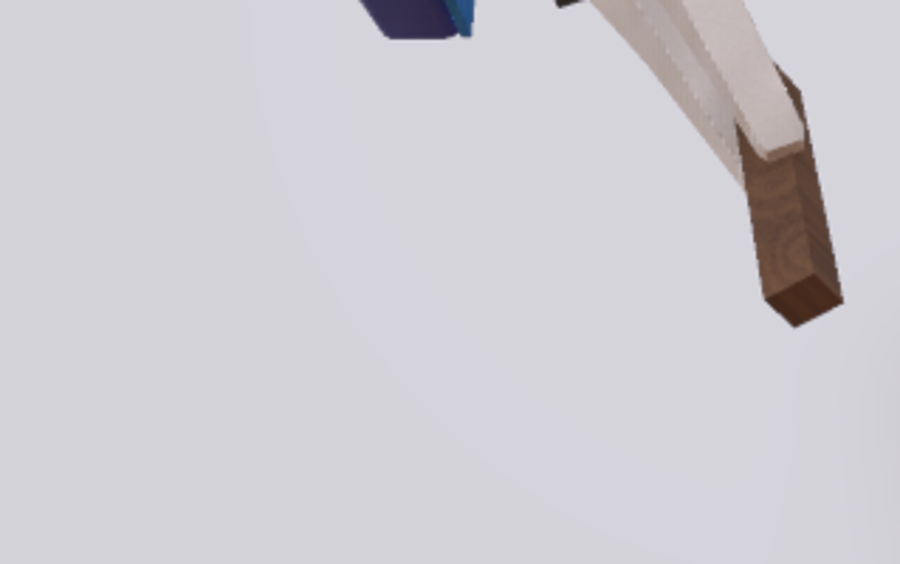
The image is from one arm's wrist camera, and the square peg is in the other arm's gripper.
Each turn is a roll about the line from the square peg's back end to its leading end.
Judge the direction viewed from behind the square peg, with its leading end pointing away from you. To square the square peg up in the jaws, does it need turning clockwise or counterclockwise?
Counterclockwise
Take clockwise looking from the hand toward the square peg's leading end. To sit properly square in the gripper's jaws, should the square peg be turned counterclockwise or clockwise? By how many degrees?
Counterclockwise, 28°
